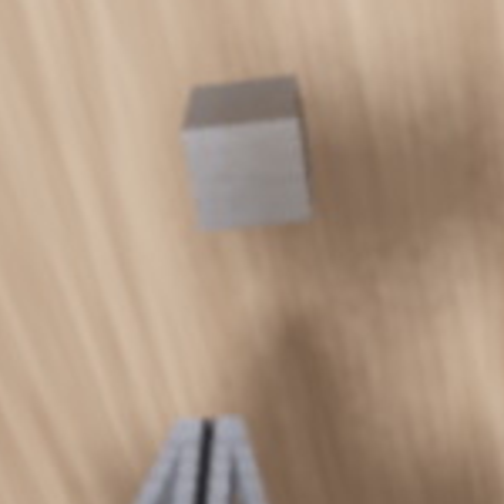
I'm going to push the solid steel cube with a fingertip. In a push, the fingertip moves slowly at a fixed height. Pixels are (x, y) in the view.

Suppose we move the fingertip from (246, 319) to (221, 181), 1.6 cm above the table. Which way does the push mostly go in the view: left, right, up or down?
up

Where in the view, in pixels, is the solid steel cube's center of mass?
(249, 151)

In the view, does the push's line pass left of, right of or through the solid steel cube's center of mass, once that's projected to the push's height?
Left of it

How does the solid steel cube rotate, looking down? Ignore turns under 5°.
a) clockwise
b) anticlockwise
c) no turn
a
